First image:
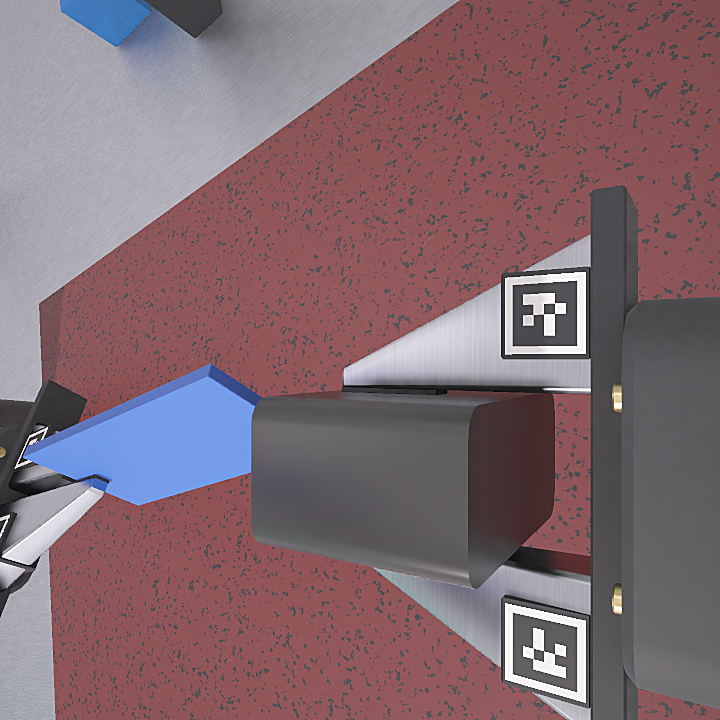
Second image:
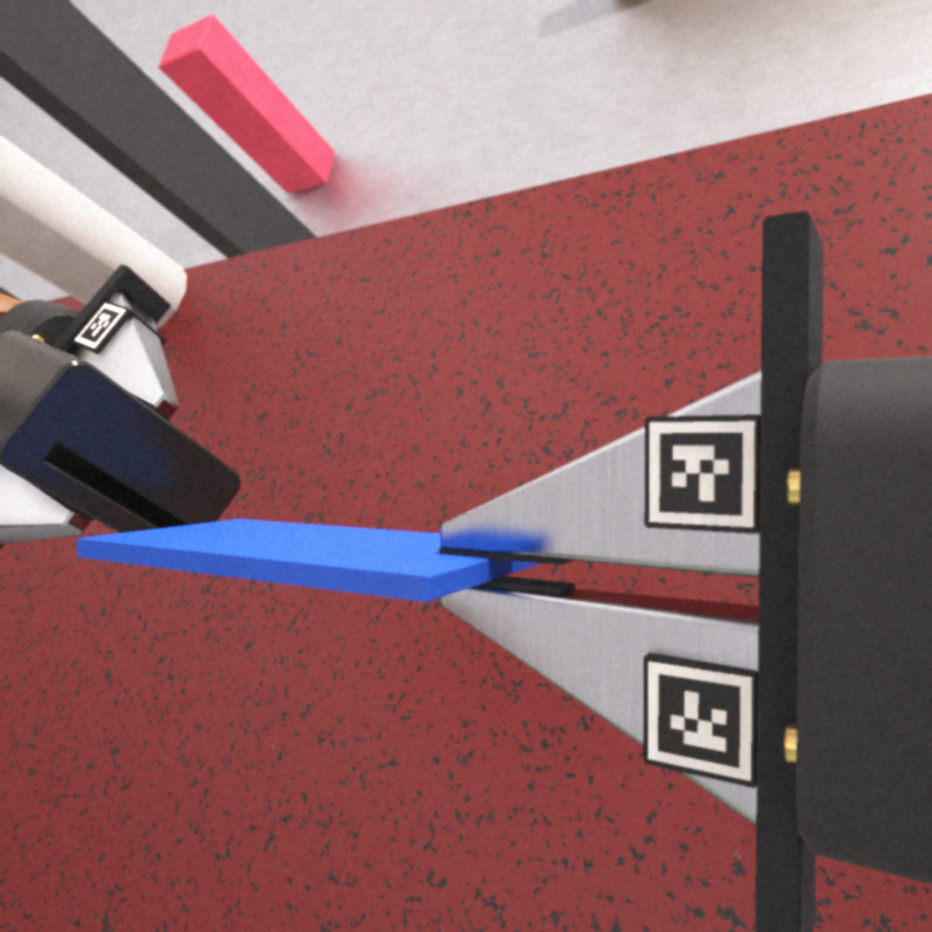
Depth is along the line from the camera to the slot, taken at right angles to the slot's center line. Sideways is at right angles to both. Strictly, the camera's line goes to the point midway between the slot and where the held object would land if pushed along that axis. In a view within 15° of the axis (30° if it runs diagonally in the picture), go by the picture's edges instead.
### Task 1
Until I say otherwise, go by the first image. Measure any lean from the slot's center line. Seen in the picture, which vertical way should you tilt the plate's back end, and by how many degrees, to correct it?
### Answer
Up, 18°
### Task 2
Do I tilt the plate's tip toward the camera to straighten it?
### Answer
No.
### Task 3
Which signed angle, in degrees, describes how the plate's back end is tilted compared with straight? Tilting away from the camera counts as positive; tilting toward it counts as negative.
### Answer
+4°
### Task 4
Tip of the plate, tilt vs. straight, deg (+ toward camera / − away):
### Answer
4°
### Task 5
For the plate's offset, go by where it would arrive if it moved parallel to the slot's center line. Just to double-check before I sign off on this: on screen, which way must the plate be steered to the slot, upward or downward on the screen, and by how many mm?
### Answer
Downward, 2 mm
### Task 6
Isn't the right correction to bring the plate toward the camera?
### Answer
Yes
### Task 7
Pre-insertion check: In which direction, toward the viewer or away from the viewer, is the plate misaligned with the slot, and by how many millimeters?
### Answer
Away from the viewer, 1 mm
